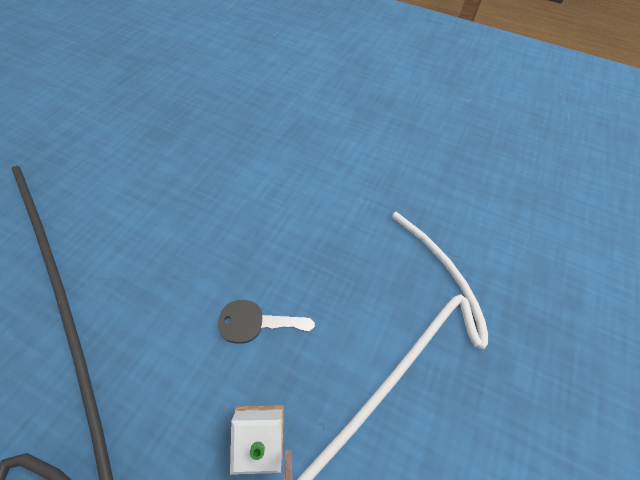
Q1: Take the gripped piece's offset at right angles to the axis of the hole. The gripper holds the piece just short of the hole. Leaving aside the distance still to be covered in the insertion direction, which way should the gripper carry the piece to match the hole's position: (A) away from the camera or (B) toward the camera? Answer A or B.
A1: A

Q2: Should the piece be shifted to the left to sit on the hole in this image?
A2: Yes

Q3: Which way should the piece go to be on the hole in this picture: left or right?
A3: left

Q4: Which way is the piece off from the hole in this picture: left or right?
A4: right
